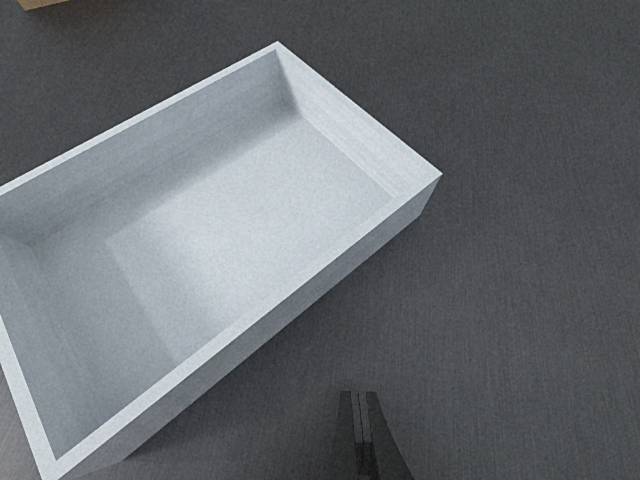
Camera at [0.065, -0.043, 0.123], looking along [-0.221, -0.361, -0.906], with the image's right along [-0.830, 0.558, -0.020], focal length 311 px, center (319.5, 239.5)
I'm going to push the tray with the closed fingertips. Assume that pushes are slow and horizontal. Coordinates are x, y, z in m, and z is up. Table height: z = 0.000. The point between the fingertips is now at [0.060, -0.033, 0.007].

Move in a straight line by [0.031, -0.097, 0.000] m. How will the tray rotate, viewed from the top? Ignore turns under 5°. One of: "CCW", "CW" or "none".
CW

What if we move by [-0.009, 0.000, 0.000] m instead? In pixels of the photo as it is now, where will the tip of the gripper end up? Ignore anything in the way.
[378, 389]
